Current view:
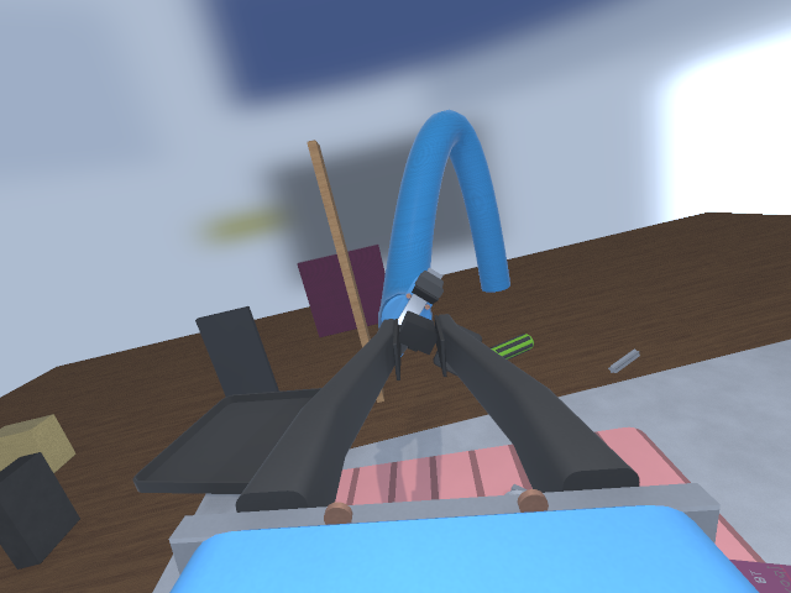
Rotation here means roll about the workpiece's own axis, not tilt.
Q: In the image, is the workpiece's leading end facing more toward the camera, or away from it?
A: away

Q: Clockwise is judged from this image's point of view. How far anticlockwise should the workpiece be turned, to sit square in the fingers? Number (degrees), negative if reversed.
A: 29

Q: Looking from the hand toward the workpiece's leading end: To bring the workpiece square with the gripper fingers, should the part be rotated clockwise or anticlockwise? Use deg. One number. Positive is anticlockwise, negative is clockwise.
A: 29

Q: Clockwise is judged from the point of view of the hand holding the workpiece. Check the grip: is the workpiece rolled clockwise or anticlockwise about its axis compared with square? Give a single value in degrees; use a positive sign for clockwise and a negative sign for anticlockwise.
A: 29
